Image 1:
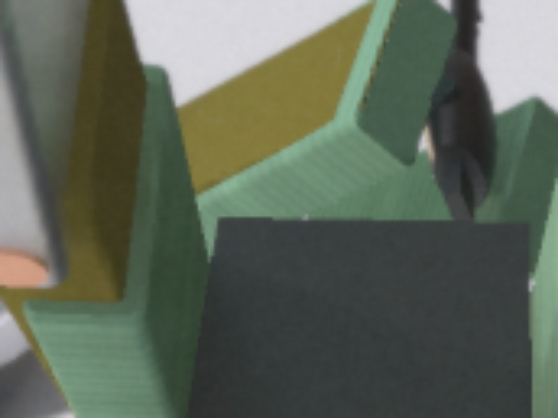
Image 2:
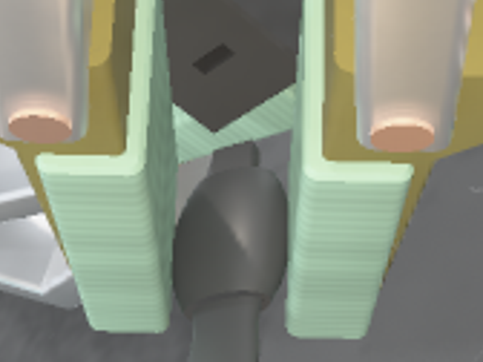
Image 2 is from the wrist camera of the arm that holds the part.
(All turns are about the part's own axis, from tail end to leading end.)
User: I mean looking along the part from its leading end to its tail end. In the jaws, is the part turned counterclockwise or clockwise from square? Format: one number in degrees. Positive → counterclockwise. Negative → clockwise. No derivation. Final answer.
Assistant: -25
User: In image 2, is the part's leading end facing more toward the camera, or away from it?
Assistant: Away
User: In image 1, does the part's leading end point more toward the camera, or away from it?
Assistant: Toward
